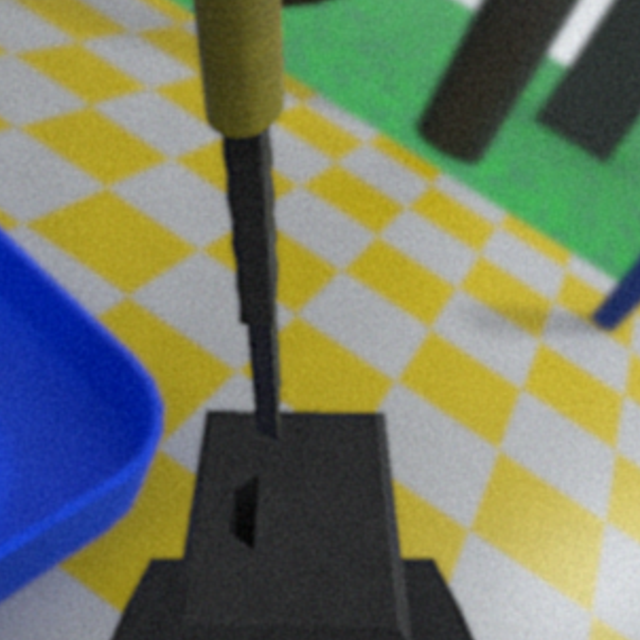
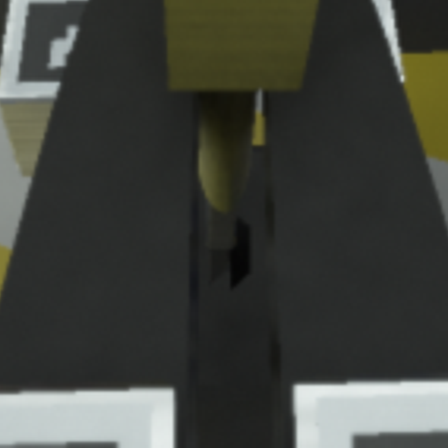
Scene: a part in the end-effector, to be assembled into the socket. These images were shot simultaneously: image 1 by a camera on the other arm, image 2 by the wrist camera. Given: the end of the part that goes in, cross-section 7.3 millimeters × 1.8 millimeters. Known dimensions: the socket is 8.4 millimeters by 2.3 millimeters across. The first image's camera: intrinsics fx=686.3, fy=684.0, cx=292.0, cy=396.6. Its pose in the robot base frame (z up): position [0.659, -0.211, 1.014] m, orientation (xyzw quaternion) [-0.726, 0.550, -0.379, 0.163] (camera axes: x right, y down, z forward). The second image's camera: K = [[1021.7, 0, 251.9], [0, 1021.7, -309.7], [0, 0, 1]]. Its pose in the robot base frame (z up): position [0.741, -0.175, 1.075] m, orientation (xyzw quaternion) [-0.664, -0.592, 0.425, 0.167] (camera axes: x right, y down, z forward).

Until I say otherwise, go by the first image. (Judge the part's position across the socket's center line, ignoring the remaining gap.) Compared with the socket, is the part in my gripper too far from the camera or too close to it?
It's too far from the camera.
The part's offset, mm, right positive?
2.6 mm
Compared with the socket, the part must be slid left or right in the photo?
Left
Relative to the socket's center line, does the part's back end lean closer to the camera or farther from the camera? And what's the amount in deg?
3 deg farther
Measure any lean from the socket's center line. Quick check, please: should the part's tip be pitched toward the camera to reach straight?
No
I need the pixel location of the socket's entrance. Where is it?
(243, 510)
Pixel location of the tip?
(269, 412)
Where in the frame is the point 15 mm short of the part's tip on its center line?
(256, 245)
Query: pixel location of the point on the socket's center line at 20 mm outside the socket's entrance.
(229, 324)
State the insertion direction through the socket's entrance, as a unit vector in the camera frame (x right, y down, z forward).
[0.00, 0.73, 0.68]
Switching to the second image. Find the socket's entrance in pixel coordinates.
(240, 249)
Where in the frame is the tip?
(218, 246)
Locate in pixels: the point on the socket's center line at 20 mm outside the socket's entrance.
(240, 163)
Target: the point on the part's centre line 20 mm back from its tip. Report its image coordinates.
(222, 162)
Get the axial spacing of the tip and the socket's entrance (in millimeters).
8.8
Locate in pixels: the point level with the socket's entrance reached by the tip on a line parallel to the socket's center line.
(219, 280)
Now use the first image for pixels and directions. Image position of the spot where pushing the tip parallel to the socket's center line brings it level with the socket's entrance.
(271, 483)
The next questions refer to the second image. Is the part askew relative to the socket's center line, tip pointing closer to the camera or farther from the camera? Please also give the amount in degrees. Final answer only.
3 deg farther
